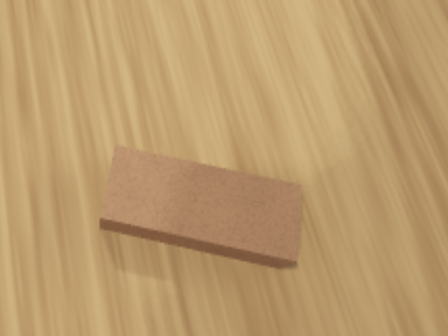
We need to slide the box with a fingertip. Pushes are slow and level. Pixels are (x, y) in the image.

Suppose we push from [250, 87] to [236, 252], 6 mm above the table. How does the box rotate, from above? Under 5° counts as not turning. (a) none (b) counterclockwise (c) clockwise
c

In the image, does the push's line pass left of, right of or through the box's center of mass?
Right of it

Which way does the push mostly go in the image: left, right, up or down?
down
